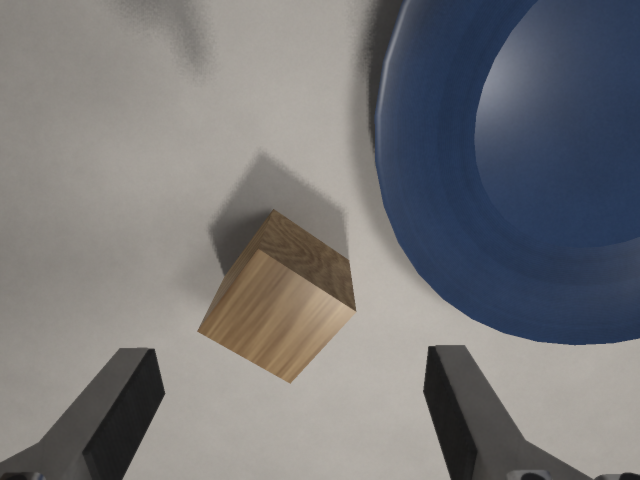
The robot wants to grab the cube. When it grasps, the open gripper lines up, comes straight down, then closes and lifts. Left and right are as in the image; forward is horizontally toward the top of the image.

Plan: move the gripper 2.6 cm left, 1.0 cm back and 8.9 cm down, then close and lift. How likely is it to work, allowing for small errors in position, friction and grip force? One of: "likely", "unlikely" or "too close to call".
unlikely
